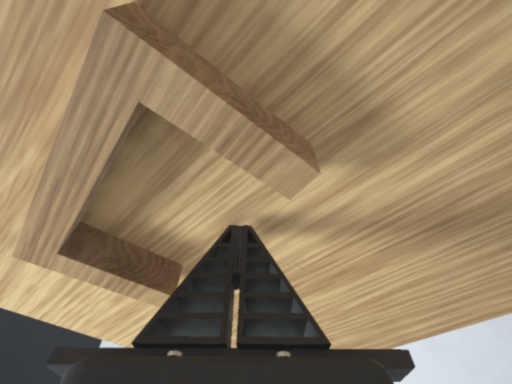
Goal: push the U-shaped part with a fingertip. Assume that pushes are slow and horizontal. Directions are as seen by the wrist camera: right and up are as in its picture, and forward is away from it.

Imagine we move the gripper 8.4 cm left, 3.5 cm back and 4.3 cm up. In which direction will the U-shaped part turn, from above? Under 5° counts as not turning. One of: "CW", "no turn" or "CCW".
no turn
